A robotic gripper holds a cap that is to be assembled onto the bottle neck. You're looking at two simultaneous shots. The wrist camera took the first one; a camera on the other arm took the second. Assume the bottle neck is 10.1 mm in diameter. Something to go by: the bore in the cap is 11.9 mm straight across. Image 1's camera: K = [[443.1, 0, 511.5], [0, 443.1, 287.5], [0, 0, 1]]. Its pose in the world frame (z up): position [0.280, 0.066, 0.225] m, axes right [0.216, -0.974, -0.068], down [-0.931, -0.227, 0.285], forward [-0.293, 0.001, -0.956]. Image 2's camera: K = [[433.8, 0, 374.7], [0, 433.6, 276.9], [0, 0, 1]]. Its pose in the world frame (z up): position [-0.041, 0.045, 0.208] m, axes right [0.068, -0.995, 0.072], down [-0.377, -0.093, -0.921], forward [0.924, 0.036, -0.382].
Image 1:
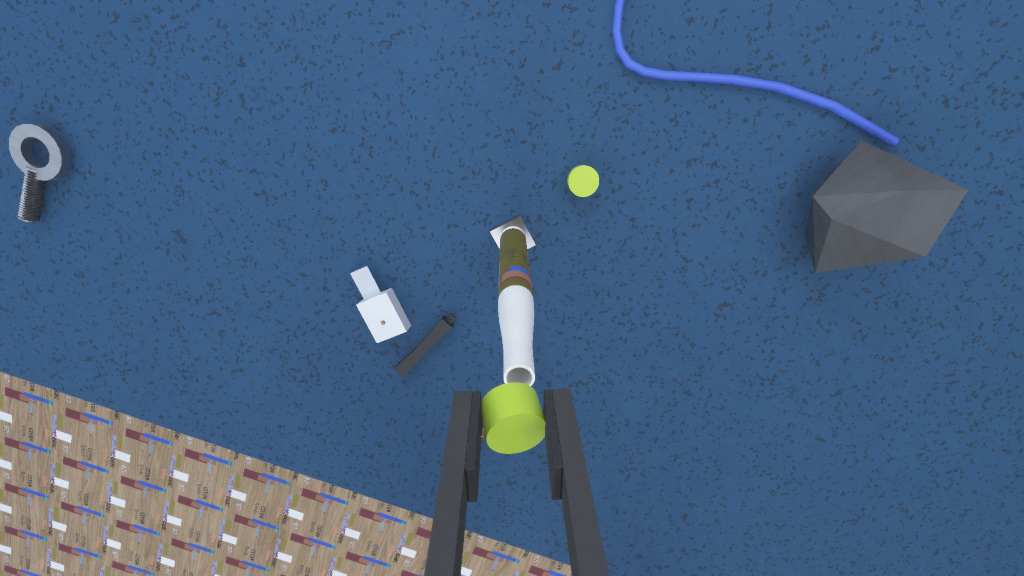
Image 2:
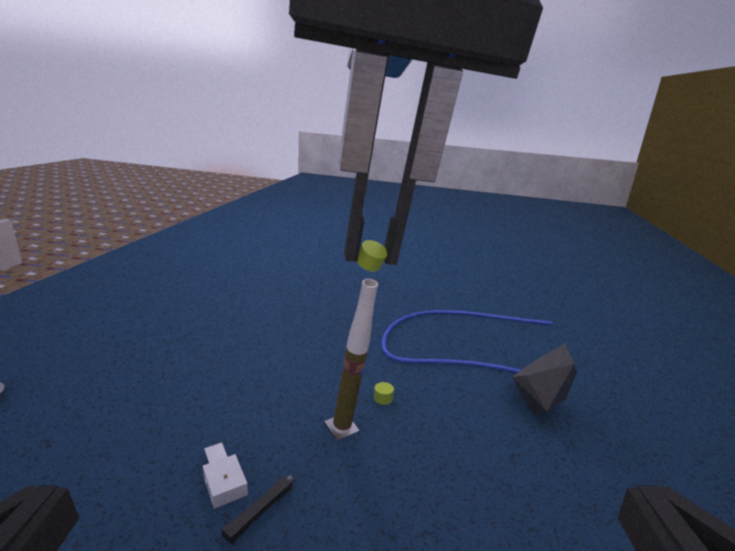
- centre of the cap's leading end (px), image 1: [509, 402]
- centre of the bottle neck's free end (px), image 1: [519, 378]
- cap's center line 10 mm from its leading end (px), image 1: [516, 430]
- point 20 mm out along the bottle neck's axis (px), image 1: [521, 422]
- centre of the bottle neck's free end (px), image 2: [370, 282]
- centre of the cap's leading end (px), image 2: [368, 262]
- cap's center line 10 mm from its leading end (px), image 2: [374, 250]
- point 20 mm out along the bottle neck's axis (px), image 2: [375, 255]
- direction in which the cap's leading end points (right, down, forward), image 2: [-0.37, 0.71, 0.59]
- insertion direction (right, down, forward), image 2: [-0.17, 0.85, 0.50]
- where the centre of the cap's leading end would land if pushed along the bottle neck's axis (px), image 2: [364, 280]
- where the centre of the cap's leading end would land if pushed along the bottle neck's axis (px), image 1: [508, 373]
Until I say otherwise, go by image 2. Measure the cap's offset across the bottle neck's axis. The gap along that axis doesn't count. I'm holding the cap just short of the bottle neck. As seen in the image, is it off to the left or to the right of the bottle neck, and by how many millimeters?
To the left, 3.7 mm
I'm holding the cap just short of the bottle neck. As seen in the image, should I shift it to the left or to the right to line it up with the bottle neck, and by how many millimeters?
To the right, 3.7 mm
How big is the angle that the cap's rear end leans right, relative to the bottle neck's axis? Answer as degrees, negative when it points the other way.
13
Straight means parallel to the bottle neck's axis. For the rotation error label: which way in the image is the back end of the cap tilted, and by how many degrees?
Right, 13°
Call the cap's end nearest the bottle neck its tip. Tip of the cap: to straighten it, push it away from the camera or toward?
Toward
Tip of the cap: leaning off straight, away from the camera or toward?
Away
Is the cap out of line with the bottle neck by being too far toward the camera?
No
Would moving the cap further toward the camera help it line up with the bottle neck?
Yes
